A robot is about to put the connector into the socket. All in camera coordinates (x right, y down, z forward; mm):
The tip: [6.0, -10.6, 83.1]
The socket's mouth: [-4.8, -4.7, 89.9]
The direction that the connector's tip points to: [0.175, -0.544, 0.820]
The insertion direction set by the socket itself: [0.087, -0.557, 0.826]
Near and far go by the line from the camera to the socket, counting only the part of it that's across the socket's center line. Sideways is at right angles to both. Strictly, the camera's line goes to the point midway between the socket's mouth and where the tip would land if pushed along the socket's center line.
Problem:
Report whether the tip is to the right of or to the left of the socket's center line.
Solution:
Right

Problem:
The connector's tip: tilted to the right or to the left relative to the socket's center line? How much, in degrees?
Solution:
5.1° right

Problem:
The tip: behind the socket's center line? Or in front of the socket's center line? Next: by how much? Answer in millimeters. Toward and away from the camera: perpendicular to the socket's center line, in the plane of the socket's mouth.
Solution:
10.1 mm in front
